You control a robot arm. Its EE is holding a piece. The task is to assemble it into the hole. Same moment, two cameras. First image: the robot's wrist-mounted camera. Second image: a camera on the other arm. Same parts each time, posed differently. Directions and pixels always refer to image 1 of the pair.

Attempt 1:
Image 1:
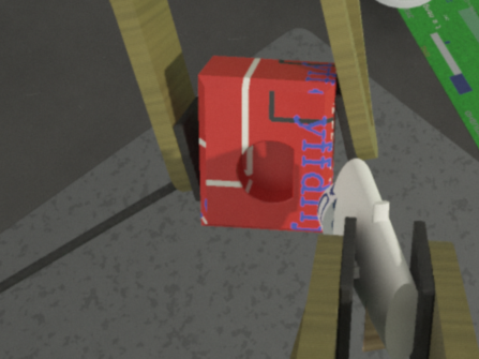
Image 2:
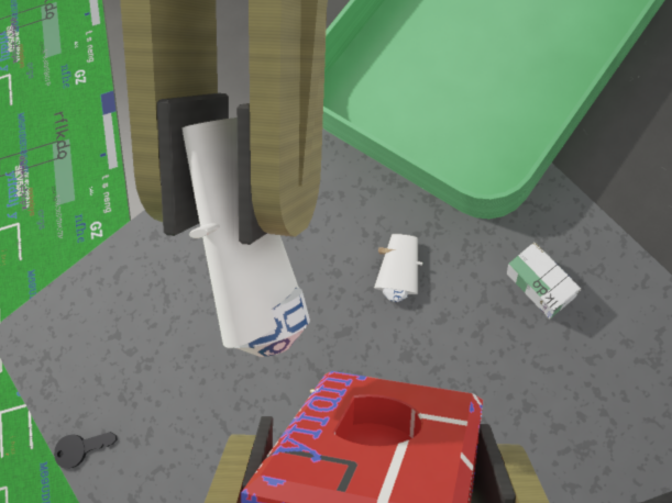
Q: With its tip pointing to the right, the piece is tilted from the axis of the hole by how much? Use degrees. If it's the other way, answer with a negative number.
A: -16

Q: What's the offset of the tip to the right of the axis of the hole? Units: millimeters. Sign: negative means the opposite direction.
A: 17.8

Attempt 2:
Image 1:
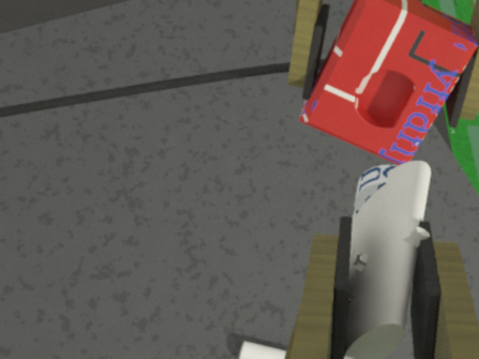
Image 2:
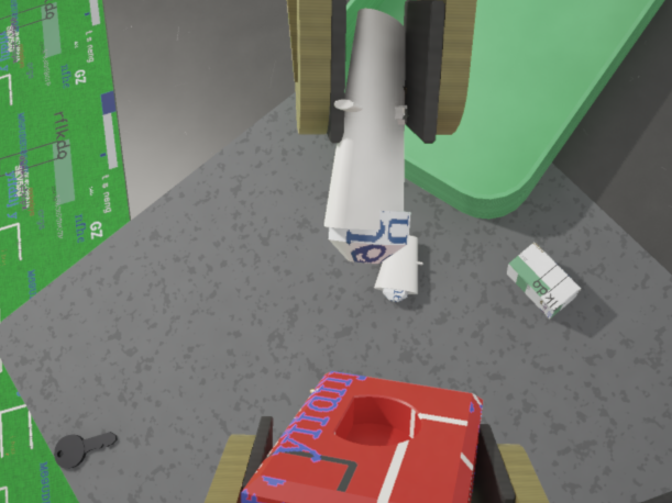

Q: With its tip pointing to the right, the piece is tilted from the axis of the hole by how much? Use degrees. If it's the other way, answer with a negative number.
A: 4

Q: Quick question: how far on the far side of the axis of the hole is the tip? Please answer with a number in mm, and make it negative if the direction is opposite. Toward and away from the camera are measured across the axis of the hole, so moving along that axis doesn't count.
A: 5.9

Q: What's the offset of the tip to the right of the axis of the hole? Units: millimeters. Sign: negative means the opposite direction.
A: 1.9

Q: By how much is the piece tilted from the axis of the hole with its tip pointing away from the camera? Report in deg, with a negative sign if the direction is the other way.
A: -10
